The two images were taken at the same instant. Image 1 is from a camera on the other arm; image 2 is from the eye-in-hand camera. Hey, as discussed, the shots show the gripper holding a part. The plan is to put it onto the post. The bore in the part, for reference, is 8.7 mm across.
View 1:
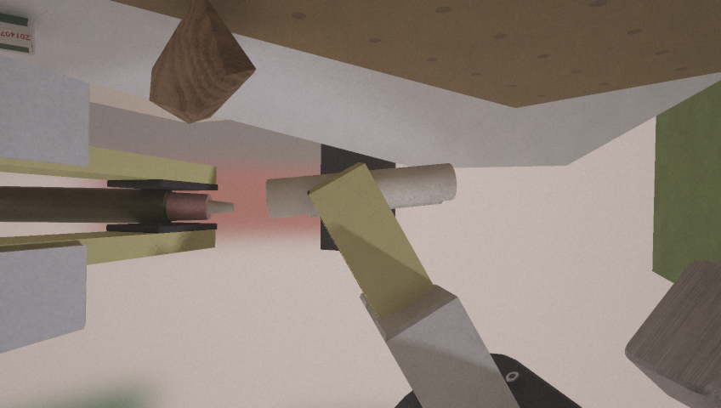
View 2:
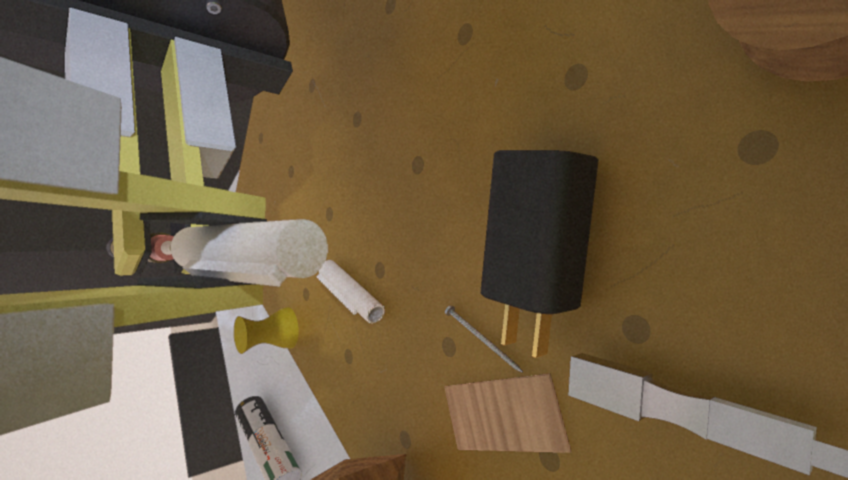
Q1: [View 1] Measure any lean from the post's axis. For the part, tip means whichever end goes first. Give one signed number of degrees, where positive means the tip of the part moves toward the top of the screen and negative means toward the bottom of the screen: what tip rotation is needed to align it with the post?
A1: 7

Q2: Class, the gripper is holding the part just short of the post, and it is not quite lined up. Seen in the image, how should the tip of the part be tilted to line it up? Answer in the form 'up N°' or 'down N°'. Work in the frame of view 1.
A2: up 7°

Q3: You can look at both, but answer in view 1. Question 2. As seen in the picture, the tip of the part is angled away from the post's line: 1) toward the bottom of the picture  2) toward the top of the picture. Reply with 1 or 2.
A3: 1

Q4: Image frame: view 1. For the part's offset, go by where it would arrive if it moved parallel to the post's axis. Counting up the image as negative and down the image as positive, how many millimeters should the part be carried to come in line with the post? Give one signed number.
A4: +2.4 mm

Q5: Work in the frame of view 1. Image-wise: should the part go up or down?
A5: Down
